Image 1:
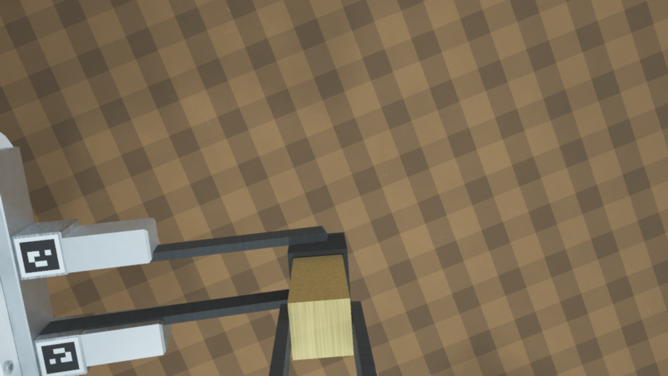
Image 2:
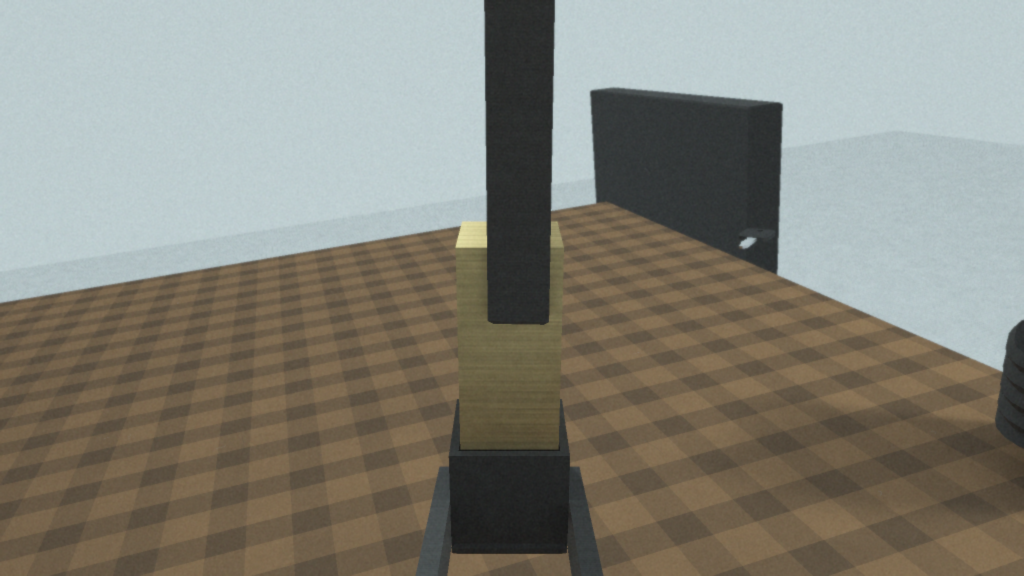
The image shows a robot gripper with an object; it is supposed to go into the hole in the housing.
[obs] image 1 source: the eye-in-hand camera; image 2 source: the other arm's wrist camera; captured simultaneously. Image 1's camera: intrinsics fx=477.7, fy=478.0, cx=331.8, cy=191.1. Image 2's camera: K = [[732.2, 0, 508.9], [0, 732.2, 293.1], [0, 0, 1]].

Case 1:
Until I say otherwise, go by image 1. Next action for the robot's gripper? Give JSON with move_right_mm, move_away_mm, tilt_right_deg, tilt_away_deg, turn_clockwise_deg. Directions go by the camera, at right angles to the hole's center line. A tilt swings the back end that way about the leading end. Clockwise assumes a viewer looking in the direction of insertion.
{"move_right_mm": 0.0, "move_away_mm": 0.0, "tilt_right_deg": 0, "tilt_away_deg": 0, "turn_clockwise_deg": 0}
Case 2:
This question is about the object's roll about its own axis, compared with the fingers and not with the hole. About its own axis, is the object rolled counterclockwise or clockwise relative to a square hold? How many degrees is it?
3° counterclockwise
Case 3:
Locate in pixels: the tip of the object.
(319, 279)
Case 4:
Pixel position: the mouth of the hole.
(319, 279)
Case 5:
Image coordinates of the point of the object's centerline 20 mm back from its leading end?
(320, 300)
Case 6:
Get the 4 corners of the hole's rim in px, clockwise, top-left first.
(292, 257), (343, 253), (346, 300), (296, 304)
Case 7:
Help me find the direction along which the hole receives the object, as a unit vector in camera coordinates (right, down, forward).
[-0.04, -0.20, 0.98]
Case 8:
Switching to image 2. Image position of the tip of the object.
(509, 424)
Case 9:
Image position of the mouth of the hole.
(509, 425)
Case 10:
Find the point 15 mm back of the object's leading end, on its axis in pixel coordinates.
(509, 360)
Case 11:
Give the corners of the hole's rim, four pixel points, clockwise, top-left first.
(464, 403), (554, 403), (560, 451), (458, 451)
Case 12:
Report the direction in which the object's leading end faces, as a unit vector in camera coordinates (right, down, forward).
[0.00, 0.94, 0.33]
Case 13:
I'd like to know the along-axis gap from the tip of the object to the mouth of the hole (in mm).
0.2
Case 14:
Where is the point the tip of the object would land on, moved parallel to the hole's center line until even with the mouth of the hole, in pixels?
(509, 425)
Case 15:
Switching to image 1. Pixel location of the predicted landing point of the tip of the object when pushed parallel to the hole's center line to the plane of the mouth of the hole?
(319, 279)
